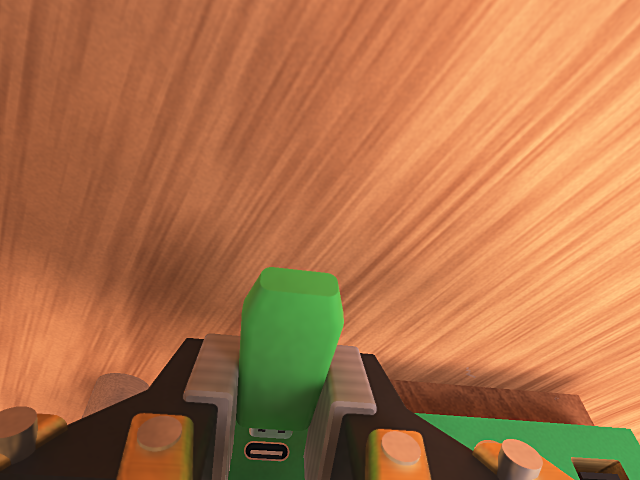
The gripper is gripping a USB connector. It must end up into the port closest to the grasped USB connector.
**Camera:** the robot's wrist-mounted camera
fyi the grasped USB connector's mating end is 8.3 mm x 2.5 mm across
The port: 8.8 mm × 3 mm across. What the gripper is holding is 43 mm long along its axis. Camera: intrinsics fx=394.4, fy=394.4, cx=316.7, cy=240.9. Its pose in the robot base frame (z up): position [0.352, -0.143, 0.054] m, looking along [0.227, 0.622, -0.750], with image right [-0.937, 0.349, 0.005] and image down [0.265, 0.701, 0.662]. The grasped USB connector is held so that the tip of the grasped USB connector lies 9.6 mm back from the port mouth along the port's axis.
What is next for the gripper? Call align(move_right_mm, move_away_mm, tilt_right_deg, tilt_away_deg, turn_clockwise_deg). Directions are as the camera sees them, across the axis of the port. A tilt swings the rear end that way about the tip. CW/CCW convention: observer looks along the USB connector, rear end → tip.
align(0.0, 0.0, 0, 0, 0)
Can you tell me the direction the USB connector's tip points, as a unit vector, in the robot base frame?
[0.49, 0.87, 0.00]
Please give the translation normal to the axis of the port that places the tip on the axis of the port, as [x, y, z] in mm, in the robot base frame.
[0.0, 0.0, 0.0]
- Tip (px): (270, 431)
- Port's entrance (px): (266, 451)
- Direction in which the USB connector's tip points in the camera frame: [-0.16, 0.74, 0.65]
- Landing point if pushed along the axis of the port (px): (266, 451)
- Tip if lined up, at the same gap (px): (270, 431)
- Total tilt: 0°
